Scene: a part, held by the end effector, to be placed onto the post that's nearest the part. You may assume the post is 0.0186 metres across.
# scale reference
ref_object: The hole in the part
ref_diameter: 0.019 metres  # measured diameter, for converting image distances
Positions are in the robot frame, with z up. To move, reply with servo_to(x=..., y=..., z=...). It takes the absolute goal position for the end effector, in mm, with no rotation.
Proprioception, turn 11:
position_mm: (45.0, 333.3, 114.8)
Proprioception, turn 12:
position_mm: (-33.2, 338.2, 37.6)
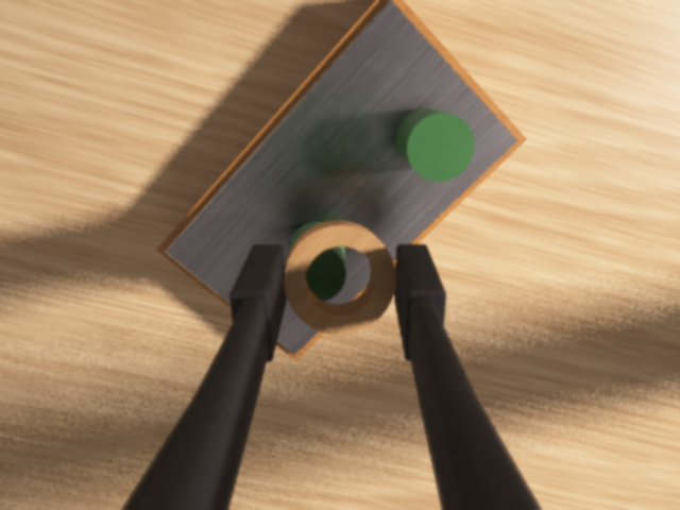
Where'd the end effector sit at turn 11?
(45.0, 333.3, 114.8)

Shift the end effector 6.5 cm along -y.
servo_to(x=-33.2, y=273.2, z=37.6)
